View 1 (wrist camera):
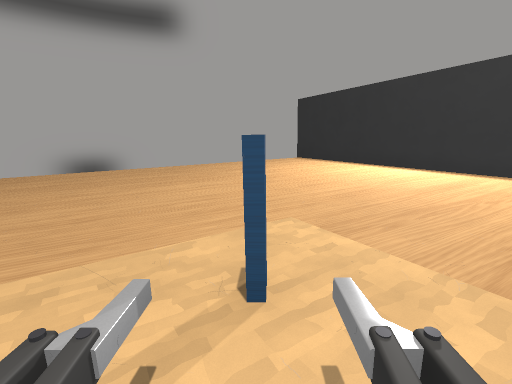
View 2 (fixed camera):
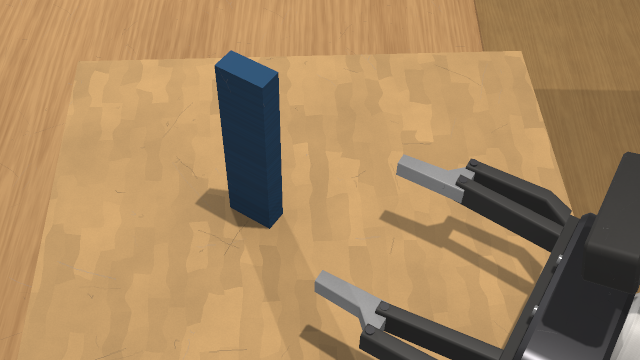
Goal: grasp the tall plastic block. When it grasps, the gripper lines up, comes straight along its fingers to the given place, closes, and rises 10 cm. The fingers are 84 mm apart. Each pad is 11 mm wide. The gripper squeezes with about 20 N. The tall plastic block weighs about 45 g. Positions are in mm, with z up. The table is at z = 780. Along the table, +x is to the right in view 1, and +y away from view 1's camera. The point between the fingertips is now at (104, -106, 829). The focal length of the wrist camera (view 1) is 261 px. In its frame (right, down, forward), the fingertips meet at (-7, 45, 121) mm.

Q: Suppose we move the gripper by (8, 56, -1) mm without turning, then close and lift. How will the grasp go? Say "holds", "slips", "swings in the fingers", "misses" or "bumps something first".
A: misses

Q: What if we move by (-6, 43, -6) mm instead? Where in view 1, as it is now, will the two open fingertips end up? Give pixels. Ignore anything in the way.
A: (169, 258) and (303, 257)

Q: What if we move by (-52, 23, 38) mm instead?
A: (61, 201) and (221, 198)

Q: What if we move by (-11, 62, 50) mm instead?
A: (163, 167) and (291, 165)
